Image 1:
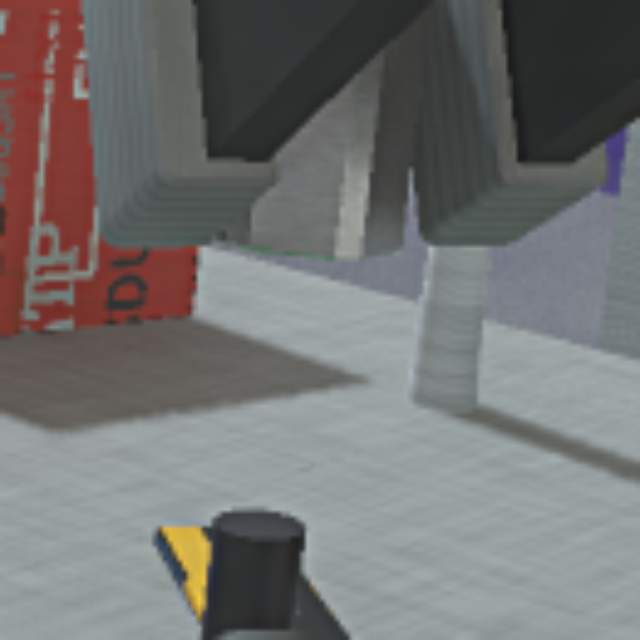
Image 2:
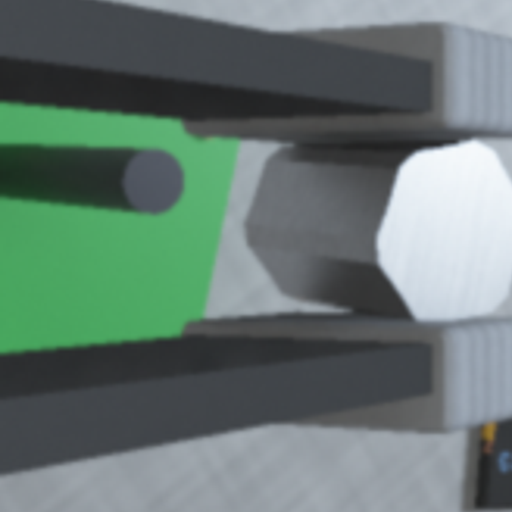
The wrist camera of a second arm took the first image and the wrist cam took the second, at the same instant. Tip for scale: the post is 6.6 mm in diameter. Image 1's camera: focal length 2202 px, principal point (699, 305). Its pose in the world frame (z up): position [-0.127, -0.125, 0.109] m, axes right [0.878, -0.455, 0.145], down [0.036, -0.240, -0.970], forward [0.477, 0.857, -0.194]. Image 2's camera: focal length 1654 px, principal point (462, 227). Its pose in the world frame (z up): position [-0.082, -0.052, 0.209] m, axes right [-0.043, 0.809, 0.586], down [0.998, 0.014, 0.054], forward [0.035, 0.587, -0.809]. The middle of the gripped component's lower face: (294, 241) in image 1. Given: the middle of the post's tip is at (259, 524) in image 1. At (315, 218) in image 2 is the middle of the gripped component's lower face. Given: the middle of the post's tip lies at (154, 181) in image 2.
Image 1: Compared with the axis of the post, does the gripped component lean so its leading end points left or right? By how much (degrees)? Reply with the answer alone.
0 deg
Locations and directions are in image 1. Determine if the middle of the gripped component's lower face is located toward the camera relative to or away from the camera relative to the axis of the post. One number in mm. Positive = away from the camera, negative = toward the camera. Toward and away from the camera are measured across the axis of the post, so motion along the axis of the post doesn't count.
7.6
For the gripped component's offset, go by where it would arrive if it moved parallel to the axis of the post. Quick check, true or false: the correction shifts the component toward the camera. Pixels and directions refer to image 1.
True
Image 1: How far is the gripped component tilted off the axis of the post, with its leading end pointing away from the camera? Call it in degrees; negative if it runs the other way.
-2
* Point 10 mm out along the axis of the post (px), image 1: (274, 388)
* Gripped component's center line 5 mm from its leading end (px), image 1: (301, 173)
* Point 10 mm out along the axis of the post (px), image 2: (201, 184)
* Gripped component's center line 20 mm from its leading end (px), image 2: (447, 233)
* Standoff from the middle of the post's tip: 19.1 mm
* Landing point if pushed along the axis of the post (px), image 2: (218, 209)
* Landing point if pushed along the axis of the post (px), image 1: (266, 492)
